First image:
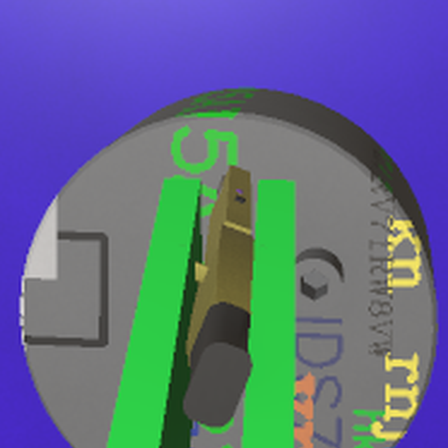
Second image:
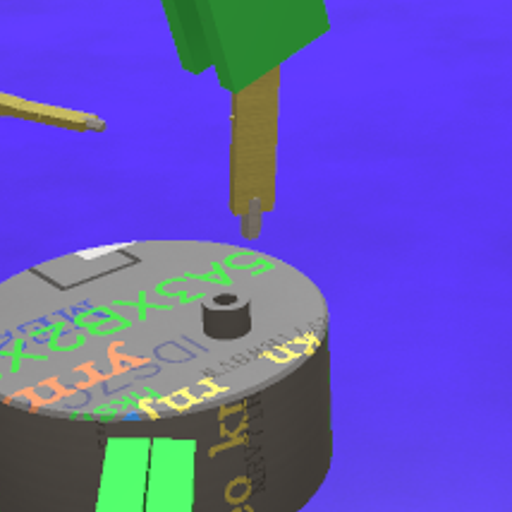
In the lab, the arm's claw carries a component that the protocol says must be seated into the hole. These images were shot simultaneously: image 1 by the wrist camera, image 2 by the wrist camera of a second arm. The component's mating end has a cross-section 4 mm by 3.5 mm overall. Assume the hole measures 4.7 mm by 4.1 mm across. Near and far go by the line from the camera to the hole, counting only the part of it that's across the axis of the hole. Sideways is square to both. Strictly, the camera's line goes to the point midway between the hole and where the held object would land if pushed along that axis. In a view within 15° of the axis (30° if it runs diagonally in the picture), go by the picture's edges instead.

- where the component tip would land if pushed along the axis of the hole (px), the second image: (251, 250)
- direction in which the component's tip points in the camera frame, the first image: [-0.04, -0.07, 1.00]
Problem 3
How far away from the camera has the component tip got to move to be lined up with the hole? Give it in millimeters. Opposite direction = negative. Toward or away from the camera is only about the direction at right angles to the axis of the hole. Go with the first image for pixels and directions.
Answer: +10.4
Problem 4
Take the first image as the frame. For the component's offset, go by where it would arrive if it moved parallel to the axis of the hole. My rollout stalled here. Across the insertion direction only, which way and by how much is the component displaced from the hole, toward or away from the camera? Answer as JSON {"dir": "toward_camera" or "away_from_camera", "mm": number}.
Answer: {"dir": "toward_camera", "mm": 10.4}
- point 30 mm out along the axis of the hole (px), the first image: (296, 360)
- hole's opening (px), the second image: (225, 299)
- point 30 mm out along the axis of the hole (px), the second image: (214, 133)
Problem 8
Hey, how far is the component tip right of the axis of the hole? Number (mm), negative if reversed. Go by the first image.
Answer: -17.1
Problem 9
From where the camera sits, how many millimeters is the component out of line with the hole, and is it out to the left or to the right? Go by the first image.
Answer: 17.1 mm, to the left
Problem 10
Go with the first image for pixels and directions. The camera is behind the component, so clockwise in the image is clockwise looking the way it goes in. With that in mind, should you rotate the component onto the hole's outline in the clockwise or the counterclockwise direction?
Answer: Rotate it in the counterclockwise direction.
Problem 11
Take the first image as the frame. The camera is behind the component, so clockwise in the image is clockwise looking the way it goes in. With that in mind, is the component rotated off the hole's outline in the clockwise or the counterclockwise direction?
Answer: It's rotated off in the clockwise direction.
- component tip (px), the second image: (250, 236)
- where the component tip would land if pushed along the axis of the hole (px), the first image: (234, 179)
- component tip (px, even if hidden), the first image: (231, 183)
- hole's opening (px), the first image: (314, 285)
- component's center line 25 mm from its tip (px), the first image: (228, 228)
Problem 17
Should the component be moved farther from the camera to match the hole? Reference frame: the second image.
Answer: No
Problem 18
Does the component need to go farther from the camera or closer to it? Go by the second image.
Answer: Closer to the camera, by 19.3 mm.
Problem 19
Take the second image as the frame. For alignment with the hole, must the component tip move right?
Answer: no
